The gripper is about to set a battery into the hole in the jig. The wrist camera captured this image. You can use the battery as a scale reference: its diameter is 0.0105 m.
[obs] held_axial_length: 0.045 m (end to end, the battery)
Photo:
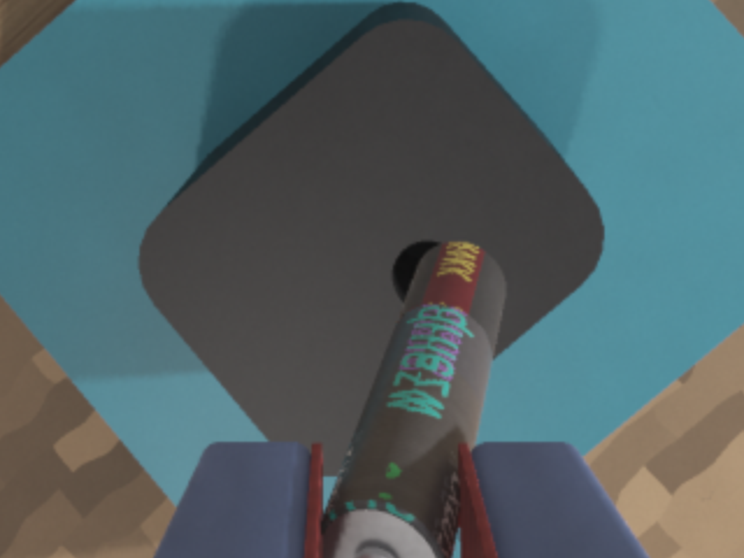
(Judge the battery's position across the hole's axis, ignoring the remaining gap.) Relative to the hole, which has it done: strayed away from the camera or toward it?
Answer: toward
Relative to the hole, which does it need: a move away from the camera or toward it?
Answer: away
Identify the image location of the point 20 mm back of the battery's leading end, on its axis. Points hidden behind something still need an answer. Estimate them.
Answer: [431, 382]
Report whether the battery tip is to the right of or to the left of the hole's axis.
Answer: Right
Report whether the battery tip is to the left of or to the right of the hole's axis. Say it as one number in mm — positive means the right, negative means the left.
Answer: 4.3
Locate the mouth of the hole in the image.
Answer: [428, 276]
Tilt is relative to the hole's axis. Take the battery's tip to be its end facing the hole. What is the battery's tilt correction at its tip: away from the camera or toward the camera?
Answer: The tip needs 8.3° away from the camera.
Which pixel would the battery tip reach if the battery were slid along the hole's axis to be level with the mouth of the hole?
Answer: [442, 188]
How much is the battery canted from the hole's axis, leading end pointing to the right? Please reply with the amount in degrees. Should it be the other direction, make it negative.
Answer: 13.3
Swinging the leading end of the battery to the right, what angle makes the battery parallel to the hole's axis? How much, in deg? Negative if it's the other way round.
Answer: -13.3
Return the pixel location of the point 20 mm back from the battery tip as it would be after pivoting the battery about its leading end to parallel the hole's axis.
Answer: [474, 351]
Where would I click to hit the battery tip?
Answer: [460, 282]
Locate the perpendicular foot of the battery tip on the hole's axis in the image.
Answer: [441, 403]
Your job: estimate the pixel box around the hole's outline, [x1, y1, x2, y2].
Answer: [392, 240, 464, 312]
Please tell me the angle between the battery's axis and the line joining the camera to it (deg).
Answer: 29.6
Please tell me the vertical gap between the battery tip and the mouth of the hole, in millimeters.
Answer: 44.7
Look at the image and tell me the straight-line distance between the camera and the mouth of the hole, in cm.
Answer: 17.5 cm
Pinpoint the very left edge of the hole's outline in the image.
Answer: [392, 281]
